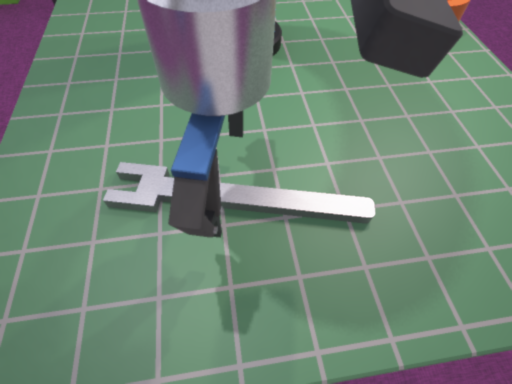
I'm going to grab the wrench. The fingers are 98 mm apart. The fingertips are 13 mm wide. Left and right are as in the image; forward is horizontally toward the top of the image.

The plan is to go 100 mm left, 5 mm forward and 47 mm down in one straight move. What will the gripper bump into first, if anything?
The table
